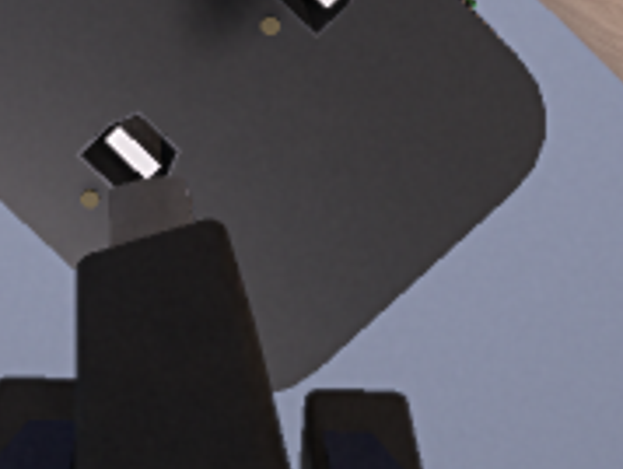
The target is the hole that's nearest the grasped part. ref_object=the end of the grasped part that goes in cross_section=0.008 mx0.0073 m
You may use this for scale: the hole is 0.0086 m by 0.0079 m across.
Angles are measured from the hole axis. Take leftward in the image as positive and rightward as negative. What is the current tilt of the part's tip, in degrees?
5°

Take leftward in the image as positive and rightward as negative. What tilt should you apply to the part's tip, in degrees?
-5°

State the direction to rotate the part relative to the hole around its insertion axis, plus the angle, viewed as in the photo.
counterclockwise, 29°

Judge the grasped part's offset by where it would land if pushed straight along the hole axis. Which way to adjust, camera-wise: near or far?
Far.

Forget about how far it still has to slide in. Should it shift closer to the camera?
No

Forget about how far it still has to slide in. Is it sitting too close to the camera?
Yes

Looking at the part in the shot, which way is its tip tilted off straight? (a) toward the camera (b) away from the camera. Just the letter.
a

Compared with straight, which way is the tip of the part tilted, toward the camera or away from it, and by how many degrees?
Toward the camera, 5°

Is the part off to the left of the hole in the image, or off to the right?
It's off to the right.

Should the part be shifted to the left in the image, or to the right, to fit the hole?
It should be shifted to the left.

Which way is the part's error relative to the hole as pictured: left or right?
Right
